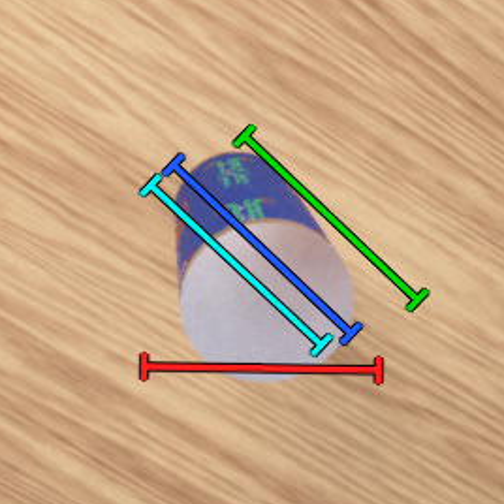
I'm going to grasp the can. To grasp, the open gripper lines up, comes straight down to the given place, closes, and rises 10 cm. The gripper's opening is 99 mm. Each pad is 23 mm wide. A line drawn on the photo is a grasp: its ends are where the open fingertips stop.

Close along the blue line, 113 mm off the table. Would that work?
Yes
